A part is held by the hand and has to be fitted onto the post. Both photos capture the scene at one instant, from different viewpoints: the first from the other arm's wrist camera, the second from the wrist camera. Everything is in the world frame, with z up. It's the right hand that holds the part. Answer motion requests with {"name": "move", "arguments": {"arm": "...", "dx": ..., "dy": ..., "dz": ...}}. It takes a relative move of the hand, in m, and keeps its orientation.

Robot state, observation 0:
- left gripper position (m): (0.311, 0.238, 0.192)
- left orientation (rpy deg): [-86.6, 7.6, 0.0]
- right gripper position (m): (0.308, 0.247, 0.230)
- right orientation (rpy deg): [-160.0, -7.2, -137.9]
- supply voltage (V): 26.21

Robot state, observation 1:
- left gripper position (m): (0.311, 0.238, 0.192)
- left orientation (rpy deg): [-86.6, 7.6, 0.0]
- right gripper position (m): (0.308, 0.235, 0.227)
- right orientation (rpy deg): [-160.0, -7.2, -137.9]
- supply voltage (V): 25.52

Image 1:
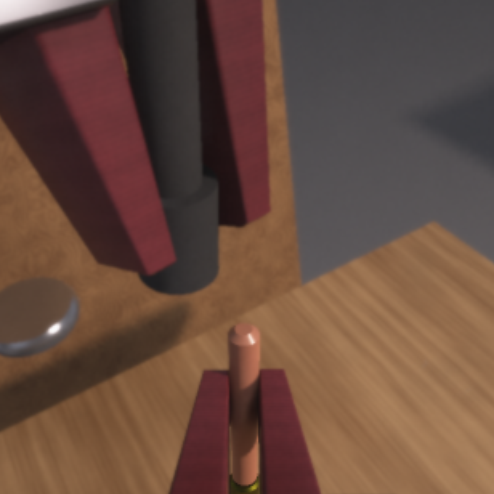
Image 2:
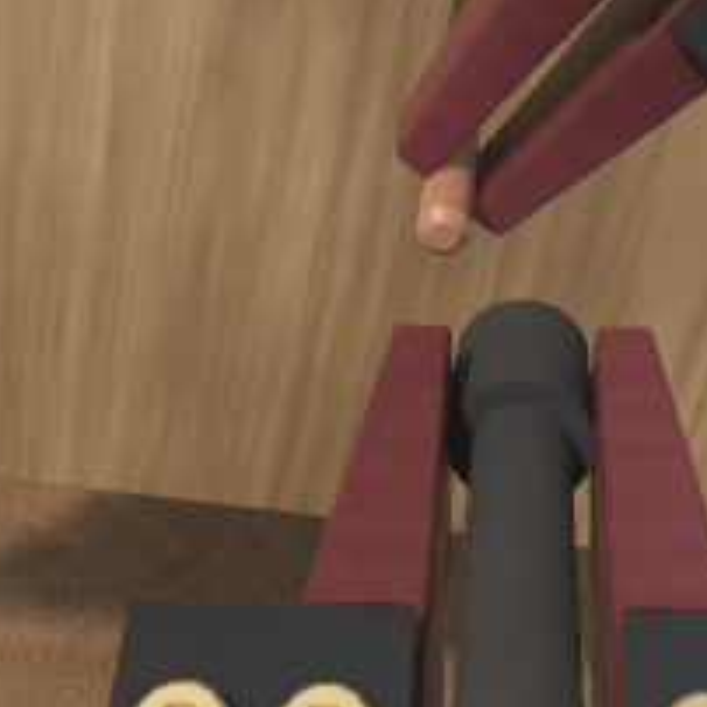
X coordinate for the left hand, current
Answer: 0.311
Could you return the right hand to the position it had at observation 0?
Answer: {"name": "move", "arguments": {"arm": "right", "dx": 0.000, "dy": 0.012, "dz": 0.003}}
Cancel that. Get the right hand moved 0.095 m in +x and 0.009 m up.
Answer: {"name": "move", "arguments": {"arm": "right", "dx": 0.095, "dy": 0.000, "dz": 0.009}}
